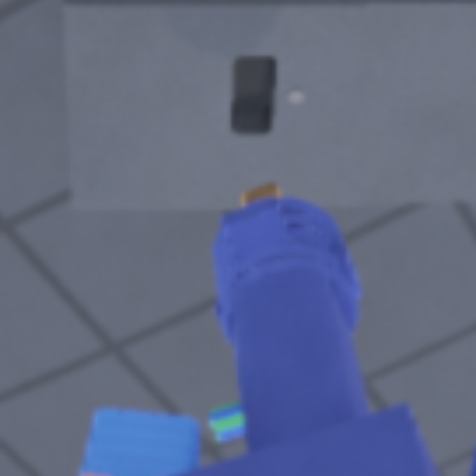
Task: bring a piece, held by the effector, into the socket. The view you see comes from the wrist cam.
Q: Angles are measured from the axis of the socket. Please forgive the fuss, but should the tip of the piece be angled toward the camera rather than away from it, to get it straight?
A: Yes
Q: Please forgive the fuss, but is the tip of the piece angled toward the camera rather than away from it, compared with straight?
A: No
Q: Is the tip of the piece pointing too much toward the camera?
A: No
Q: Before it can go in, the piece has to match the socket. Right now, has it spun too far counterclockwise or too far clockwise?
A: counterclockwise
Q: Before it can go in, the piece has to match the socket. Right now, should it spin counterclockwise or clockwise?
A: clockwise
